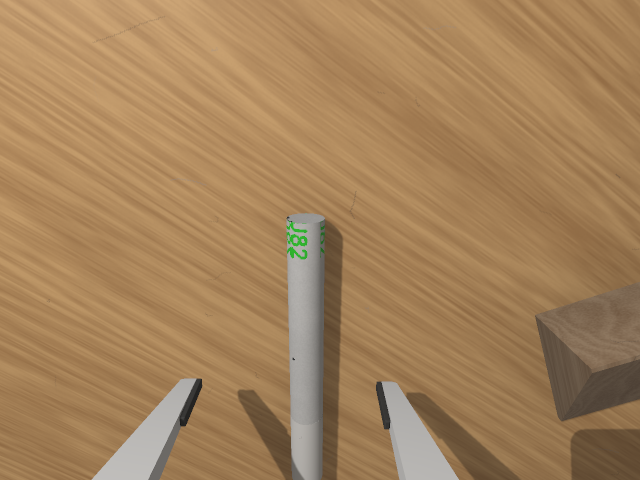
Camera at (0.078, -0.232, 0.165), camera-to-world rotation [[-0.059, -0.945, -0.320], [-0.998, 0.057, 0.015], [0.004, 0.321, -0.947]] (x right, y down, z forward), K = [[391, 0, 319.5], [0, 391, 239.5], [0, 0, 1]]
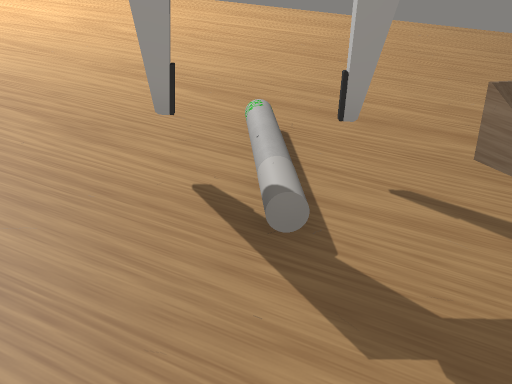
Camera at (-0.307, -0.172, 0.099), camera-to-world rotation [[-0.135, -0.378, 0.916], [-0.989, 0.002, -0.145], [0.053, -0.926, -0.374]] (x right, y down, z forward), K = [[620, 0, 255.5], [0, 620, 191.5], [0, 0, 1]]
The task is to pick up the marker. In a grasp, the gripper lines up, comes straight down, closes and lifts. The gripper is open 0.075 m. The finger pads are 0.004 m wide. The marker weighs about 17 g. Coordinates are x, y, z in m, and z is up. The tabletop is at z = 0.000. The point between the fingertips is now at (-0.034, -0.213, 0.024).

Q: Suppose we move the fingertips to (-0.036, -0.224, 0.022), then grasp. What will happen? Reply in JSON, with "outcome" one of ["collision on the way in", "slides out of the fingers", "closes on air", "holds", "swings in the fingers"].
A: {"outcome": "closes on air"}
